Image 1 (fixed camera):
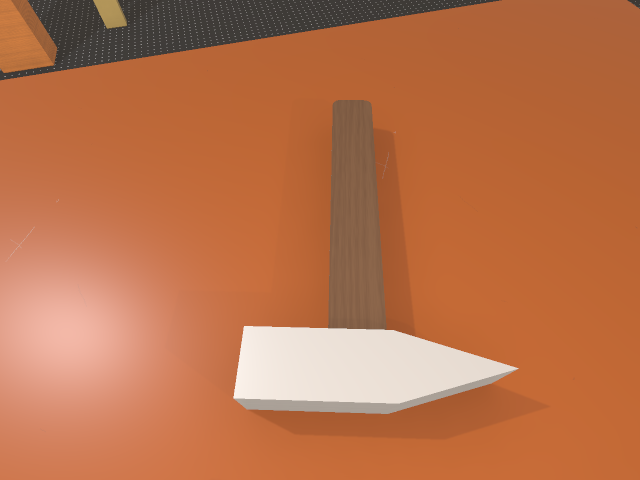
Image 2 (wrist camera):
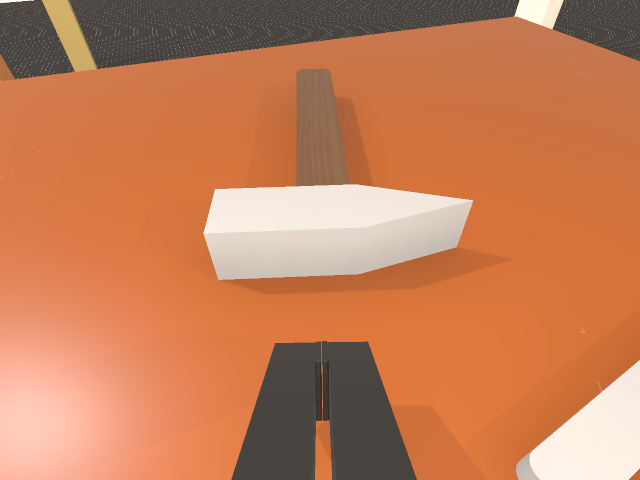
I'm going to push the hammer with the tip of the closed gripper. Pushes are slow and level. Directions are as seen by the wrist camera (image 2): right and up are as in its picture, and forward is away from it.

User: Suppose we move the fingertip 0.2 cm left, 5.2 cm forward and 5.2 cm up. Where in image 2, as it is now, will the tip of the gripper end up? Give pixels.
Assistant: [317, 219]

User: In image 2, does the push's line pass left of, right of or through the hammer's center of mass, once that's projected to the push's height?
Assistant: Through it

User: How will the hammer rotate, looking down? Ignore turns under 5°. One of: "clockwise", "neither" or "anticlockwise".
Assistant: neither

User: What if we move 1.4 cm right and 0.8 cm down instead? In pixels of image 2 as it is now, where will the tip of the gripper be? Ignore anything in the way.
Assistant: [363, 391]

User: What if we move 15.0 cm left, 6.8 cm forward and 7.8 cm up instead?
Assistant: [27, 168]

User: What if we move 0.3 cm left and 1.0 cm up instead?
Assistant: [313, 336]

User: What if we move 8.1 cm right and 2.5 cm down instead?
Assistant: [569, 445]

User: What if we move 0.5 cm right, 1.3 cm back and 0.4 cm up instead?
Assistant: [337, 368]

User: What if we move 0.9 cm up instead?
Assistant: [321, 340]

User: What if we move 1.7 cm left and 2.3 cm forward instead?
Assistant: [279, 347]
